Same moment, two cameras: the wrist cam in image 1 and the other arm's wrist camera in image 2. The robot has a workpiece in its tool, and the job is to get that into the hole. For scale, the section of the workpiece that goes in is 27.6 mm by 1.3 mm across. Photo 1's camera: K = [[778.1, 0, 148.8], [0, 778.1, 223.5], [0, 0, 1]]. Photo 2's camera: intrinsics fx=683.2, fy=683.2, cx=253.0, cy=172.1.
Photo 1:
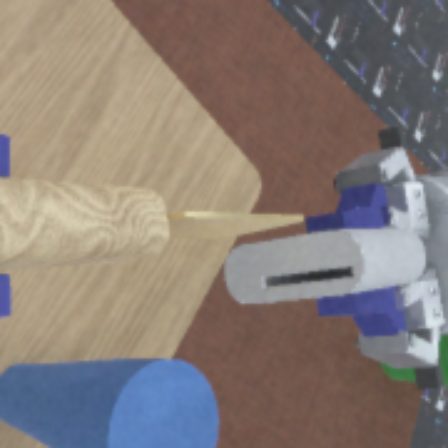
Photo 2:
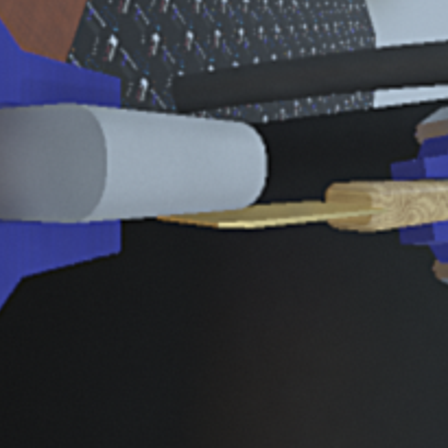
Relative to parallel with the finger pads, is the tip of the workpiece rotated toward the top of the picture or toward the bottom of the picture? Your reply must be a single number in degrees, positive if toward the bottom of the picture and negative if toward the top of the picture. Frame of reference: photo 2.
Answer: 0
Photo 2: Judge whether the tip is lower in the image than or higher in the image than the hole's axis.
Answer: Lower
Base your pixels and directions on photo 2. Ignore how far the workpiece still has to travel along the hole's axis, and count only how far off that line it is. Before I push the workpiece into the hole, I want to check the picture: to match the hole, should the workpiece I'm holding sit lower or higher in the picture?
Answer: higher
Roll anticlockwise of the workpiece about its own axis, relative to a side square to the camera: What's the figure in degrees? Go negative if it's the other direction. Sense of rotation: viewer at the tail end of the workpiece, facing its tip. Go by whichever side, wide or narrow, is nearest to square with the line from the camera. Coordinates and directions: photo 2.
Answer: 9
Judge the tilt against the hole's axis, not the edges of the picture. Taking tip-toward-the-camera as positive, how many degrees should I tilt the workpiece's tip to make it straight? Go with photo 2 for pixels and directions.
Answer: 7 degrees
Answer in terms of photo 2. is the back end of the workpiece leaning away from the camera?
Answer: no
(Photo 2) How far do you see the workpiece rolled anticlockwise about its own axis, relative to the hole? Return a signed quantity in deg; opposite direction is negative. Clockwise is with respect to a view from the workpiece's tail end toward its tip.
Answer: 3
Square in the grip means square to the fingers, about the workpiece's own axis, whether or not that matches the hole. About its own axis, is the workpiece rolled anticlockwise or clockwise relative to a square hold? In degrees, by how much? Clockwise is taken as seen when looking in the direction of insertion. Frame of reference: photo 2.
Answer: 11 degrees anticlockwise
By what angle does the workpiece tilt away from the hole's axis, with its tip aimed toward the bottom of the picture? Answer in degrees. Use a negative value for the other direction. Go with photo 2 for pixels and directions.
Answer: 0
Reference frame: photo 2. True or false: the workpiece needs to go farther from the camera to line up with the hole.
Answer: False
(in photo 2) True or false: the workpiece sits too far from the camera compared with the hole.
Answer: True
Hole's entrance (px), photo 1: (306, 277)
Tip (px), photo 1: (271, 227)
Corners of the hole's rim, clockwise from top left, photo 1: (263, 277), (350, 266), (352, 277), (264, 287)
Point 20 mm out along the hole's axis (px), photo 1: (270, 281)
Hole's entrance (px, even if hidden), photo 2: (194, 151)
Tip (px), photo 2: (186, 220)
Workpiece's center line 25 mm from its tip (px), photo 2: (253, 215)
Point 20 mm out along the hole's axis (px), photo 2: (243, 153)
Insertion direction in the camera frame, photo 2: [-0.54, 0.00, -0.84]
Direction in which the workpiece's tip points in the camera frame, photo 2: [-0.63, 0.01, -0.77]
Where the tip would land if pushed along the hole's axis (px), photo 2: (172, 222)
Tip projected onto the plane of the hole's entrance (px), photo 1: (280, 227)
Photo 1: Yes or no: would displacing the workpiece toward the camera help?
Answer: Yes
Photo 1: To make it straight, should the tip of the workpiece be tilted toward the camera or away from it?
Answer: The tip should be tilted 7° toward the camera.
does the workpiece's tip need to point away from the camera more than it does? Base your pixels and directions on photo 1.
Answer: no
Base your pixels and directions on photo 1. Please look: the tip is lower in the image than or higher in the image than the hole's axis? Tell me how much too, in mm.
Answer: 15.6 mm higher
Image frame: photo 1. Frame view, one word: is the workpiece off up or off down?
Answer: up
